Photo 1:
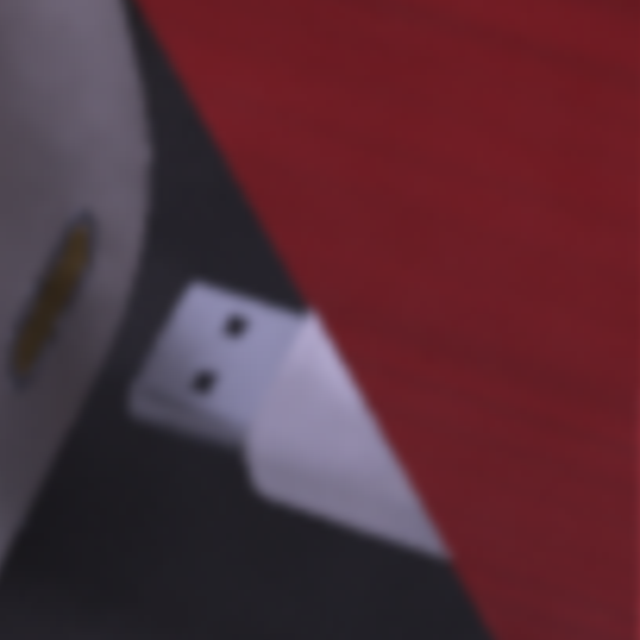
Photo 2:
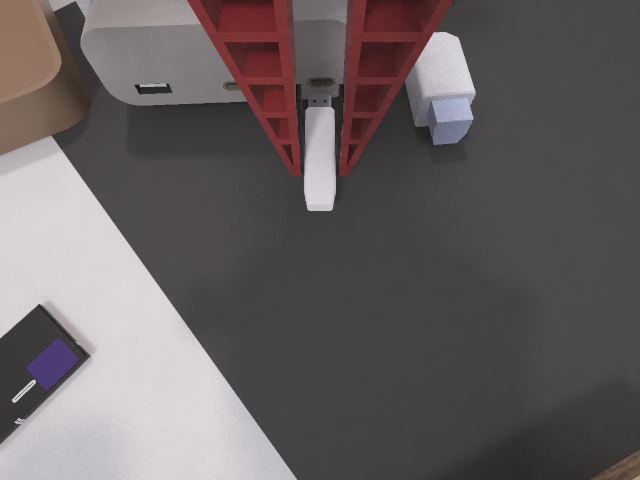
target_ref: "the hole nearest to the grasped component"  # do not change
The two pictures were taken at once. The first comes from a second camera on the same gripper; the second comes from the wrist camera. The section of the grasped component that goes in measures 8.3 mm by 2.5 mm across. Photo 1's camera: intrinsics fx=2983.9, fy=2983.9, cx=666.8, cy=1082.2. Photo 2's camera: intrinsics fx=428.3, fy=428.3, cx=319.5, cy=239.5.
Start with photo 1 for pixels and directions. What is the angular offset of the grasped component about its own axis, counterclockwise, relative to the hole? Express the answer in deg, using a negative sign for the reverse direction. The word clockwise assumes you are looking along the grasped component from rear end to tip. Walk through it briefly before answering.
Across its tip, its midline runs from (126, 413) to (198, 288)
Matched to the hole, that would run from (126, 413) to (197, 288)
So it's rolled about 1° clockwise
=> -1
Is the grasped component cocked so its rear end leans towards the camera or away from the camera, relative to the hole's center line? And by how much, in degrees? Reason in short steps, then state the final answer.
If it were straight, the grasped component would be seen about 70° from end-on
It's seen about 68° from end-on
Its rear end leans 70 - 68 = 2° towards the camera, so its tip points away from the camera
=> Towards, 2°
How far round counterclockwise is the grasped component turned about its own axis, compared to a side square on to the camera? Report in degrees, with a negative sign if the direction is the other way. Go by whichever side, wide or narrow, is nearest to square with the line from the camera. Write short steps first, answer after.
Across its tip, its midline runs from (126, 413) to (198, 288)
Square to the camera, that would run from (140, 430) to (185, 269)
So it's rolled about 33° clockwise
=> -33
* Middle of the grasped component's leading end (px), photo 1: (162, 350)
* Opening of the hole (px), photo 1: (51, 299)
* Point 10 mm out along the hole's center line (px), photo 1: (237, 353)
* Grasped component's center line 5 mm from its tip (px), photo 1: (254, 380)
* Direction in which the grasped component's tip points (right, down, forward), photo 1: [-0.93, -0.34, 0.15]
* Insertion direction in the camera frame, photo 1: [-0.94, -0.30, 0.13]
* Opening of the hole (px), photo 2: (320, 82)
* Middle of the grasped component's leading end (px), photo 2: (319, 96)
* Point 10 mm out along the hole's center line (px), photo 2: (322, 103)
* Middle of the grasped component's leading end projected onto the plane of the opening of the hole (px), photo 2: (319, 83)
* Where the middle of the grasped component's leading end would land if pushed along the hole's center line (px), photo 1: (49, 317)
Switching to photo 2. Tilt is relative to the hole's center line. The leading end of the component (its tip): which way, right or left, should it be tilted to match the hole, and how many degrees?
Left, 2°
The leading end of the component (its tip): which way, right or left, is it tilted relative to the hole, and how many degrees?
Right, 2°
